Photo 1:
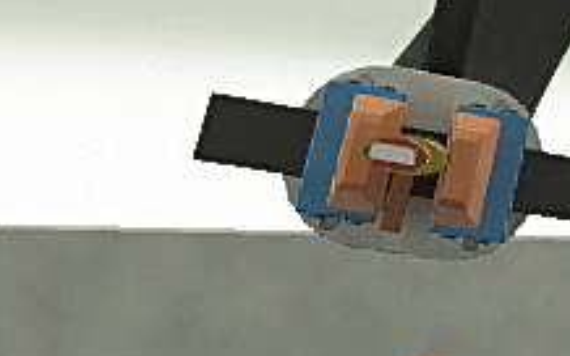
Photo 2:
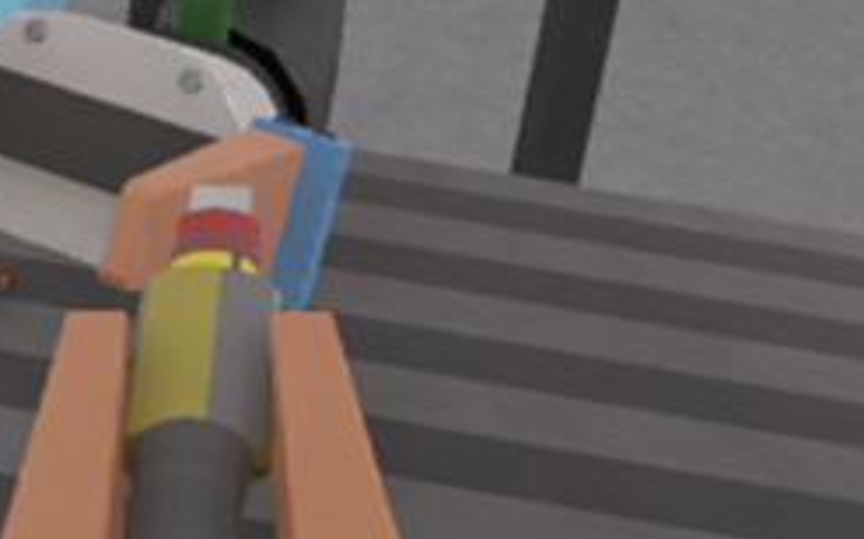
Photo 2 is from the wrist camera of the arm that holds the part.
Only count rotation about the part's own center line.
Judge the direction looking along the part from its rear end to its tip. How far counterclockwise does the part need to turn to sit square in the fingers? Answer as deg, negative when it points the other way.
0
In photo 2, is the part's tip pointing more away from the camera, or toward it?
Away
